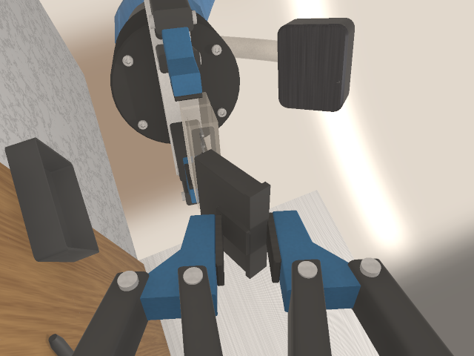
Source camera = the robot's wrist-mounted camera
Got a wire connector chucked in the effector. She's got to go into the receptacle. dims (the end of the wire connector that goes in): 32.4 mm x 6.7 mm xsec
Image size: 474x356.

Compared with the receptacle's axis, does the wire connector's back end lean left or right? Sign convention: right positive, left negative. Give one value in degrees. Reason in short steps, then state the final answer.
Leading end at [206, 193]
20 mm back along its center line: [247, 226]
If it were straight, that would be at [219, 238]
The difference has a component of 31.0 px right
At about 3.48 px/mm, that's 31.0 / 3.48 = 8.9 mm
Its back end leans asin(8.9 / 20) = 26° that way, so its leading end points left
=> 26
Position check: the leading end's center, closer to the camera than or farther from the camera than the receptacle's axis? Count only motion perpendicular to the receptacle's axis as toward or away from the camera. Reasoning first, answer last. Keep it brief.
Leading end at [206, 193], receptacle at [207, 169]
Gap along the axis ≈ 10.0 mm
Pushed straight in, it lands at [201, 174]
Its miss has a component of 3.9 px farther from the camera
Scale that way ≈ 2.26 px/mm
Offset = 3.9 / 2.26 = 1.7 mm
=> farther
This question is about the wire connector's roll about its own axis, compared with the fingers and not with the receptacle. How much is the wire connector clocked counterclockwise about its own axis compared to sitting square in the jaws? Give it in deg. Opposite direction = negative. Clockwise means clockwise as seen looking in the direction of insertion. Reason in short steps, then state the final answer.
Across its leading end, its midline runs from [198, 197] to [214, 188]
Square in the fingers, that would run from [198, 197] to [214, 188]
So it's rolled about 0°
=> 0
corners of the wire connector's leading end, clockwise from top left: [193, 156], [211, 148], [217, 223], [202, 232]
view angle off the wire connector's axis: 51°
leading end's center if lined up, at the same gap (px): [212, 187]
